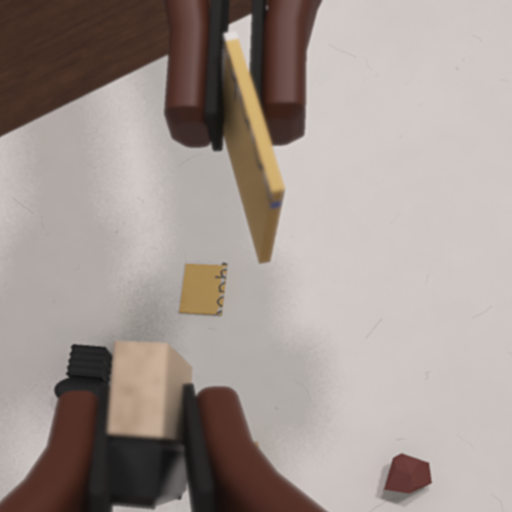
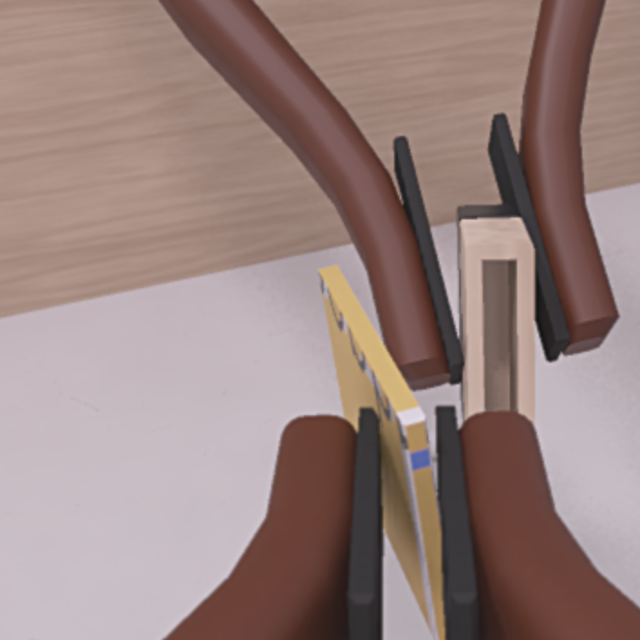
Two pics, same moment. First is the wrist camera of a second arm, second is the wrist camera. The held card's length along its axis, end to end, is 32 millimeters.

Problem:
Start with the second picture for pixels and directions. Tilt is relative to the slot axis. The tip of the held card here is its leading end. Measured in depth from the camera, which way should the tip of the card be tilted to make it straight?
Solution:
Away from the camera
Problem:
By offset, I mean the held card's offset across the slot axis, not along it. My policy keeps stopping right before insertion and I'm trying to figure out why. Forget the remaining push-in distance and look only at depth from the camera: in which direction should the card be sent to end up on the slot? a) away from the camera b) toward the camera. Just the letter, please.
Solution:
a
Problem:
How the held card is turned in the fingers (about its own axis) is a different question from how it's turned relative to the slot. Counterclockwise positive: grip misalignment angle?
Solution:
+6.3°
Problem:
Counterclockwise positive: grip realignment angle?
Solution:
-6.3°
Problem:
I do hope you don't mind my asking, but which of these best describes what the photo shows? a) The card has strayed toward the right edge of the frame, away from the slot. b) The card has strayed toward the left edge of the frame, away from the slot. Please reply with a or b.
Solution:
b
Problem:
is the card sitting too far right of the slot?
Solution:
no
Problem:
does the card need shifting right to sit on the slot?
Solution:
yes
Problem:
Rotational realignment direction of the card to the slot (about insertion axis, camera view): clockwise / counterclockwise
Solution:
clockwise
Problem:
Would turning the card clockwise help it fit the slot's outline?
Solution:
Yes.
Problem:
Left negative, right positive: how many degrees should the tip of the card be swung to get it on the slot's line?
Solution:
15.2°
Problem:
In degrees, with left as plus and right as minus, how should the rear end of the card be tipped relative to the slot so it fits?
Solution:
+15.2°
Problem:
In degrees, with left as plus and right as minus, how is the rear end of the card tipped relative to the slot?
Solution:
-15.2°
